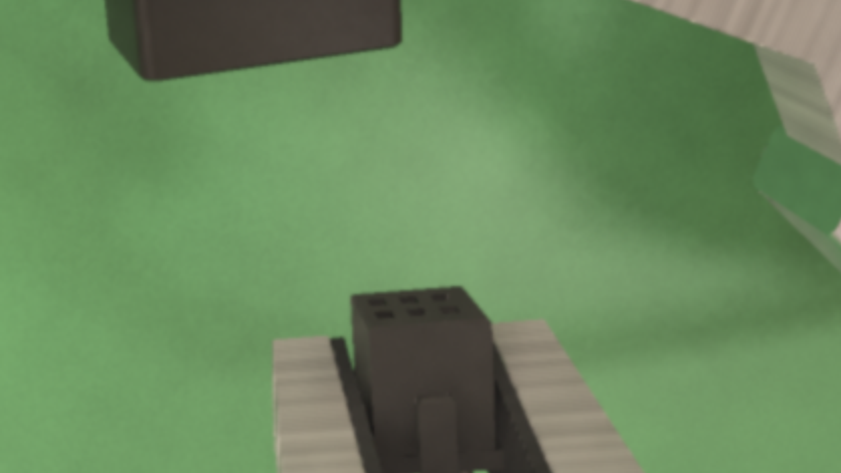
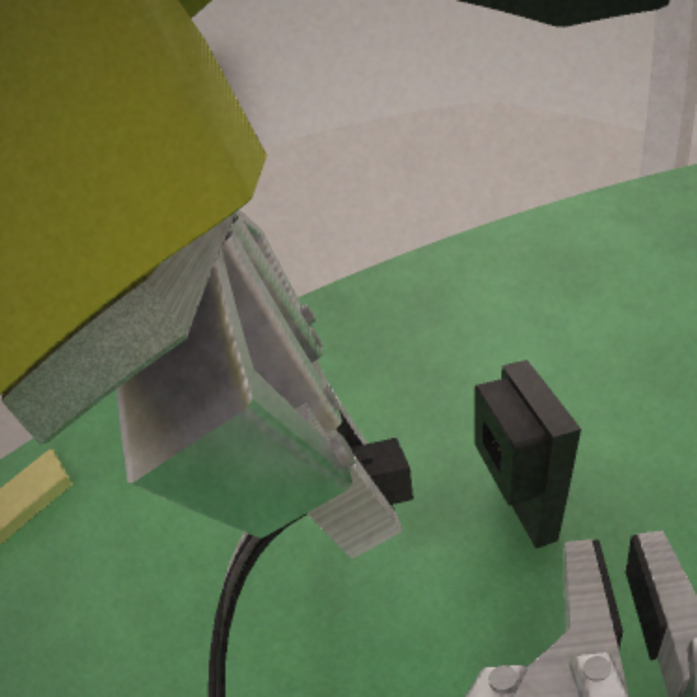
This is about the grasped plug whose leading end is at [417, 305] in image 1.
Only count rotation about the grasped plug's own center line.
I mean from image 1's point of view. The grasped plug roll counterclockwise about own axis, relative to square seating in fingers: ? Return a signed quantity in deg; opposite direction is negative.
0
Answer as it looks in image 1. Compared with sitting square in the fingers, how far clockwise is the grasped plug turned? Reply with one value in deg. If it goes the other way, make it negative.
0
